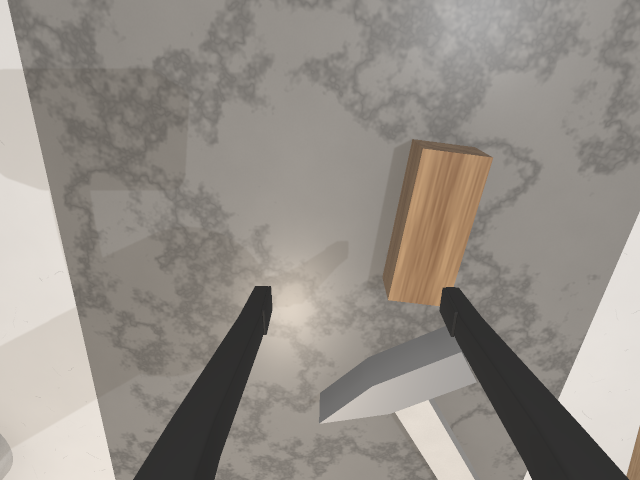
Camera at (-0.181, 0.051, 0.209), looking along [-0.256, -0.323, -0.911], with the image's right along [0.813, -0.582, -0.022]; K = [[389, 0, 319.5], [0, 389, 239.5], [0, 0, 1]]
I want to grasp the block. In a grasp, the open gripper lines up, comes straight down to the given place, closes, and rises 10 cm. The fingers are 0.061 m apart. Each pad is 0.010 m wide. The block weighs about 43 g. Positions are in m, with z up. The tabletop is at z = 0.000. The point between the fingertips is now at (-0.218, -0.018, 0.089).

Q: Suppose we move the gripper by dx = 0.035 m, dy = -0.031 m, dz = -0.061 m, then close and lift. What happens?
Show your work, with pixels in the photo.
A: Open fingertips: (379, 241) and (500, 241)
Their height above the table: 0.028 m
Way in: clear.
Between the pads: nothing. They close 0.003 m short of it.
Answer: The fingers miss it, and close on air.

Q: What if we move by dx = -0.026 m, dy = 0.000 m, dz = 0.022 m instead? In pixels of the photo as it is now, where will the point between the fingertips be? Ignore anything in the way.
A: (293, 372)

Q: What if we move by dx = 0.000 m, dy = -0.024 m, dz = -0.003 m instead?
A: (388, 336)

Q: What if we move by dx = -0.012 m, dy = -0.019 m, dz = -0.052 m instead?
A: (349, 279)

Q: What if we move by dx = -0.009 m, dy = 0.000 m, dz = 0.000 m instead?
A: (336, 309)

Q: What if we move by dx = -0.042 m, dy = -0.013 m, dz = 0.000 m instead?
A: (286, 373)

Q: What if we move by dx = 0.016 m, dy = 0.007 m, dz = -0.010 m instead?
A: (379, 247)

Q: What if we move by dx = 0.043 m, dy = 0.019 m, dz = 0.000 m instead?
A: (435, 192)
